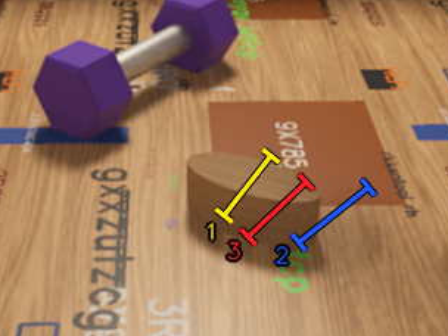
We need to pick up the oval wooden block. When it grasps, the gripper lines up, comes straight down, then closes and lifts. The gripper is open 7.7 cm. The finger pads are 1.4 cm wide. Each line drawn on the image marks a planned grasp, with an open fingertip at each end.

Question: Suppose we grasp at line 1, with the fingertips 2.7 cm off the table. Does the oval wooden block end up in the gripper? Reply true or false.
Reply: true
